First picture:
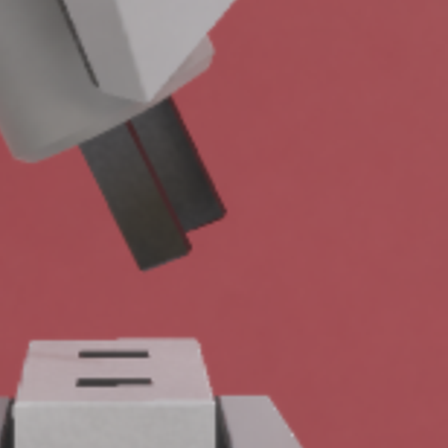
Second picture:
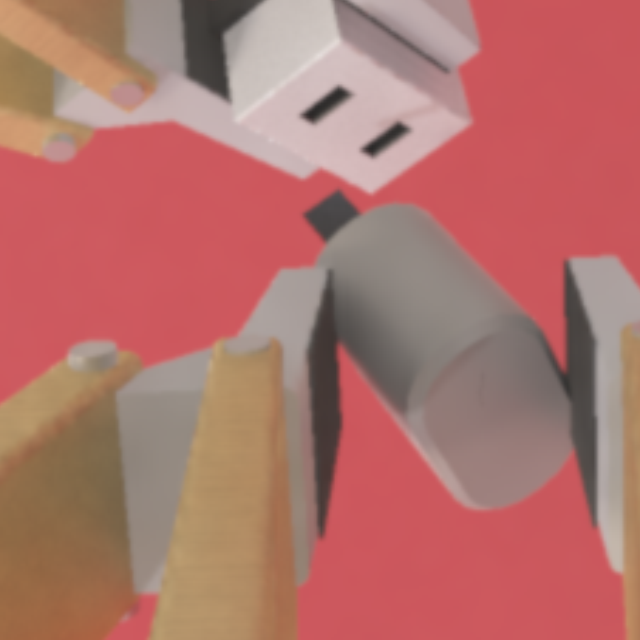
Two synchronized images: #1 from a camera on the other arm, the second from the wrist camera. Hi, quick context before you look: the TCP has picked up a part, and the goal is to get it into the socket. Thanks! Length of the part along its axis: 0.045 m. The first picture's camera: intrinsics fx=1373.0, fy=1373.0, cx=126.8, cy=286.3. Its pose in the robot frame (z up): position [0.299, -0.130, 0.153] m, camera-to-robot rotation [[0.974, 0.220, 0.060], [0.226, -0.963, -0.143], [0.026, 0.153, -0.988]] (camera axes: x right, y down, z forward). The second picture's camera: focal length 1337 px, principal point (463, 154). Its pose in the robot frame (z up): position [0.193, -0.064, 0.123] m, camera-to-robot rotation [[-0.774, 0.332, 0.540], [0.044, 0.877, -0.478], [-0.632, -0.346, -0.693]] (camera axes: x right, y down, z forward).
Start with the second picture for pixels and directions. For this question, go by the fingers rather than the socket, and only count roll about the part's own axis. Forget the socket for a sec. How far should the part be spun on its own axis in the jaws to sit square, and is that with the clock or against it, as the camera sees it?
21 degrees with the clock
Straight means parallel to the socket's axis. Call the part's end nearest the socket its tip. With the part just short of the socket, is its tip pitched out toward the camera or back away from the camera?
Back away from the camera
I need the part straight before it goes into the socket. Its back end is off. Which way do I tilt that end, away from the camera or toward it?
Away from the camera.
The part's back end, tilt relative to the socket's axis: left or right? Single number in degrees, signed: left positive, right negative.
-20
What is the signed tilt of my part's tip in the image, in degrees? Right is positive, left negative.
-20°
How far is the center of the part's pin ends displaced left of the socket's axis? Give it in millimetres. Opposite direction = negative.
5
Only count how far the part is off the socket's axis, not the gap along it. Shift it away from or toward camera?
Toward
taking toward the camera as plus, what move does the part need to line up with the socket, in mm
+7 mm
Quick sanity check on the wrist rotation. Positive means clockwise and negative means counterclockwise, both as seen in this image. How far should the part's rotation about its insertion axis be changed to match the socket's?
-24°
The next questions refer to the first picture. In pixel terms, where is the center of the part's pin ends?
(186, 243)
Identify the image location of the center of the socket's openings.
(114, 367)
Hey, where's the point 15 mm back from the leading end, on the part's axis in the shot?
(128, 124)
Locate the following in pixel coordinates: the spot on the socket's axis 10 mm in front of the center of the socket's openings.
(113, 281)
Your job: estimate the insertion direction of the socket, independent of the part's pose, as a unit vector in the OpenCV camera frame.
[0.01, 0.98, 0.19]
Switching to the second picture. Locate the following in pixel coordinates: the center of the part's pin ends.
(338, 232)
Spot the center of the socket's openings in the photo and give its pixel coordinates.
(356, 123)
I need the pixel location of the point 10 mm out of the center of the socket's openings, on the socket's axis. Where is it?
(367, 176)
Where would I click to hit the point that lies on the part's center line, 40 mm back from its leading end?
(483, 398)
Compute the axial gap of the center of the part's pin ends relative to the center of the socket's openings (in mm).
14 mm
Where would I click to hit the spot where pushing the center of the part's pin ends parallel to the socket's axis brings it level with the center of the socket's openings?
(325, 157)
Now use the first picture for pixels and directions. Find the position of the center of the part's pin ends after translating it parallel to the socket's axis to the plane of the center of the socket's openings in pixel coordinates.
(186, 362)
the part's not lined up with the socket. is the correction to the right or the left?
to the left
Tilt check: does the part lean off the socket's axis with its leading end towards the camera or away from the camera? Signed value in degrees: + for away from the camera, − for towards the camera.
1
